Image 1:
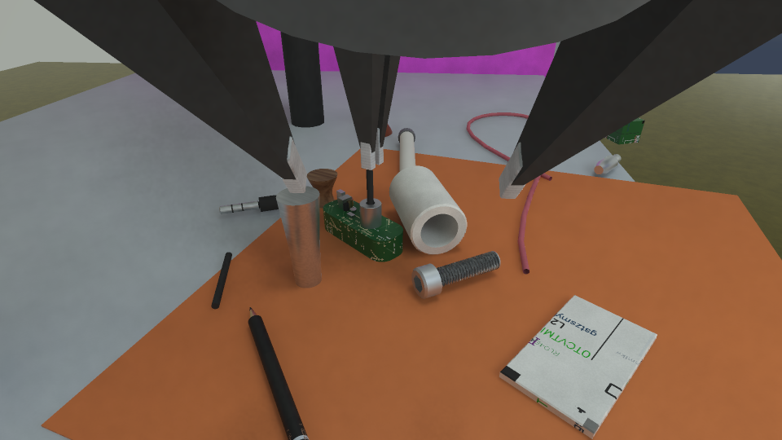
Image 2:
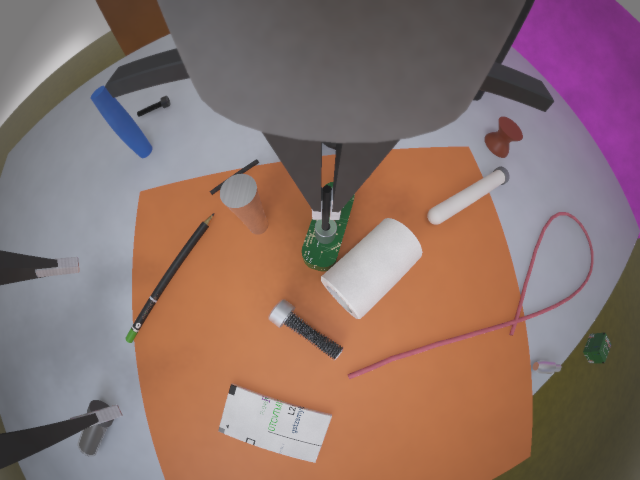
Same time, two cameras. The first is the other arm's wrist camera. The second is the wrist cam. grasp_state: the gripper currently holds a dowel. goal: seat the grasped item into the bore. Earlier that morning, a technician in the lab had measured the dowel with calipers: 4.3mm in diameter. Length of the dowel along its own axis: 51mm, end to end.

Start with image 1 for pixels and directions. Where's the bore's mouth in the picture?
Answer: (370, 202)
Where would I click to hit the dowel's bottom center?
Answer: (370, 203)
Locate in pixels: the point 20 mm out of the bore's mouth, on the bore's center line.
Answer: (369, 175)
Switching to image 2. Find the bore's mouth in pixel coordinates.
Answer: (325, 226)
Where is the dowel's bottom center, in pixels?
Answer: (325, 226)
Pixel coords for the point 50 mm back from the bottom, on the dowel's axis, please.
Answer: (327, 190)
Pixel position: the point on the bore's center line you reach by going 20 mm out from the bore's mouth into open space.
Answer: (326, 214)
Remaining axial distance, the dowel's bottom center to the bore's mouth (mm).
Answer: 0 mm
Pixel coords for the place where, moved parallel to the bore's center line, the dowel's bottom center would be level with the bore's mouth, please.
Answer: (325, 227)
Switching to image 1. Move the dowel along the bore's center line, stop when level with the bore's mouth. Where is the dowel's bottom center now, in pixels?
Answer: (370, 203)
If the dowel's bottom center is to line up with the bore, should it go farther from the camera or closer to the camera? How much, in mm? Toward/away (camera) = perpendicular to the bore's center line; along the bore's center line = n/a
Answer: farther, 1 mm
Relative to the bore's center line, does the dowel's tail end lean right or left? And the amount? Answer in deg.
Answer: 0 degrees
